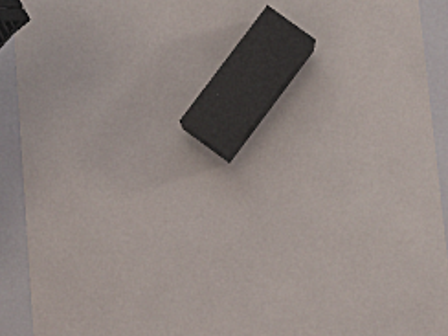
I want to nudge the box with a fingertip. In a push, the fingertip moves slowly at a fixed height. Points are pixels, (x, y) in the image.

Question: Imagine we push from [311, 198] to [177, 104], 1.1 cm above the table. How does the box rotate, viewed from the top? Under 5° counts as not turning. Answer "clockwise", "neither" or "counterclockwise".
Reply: clockwise
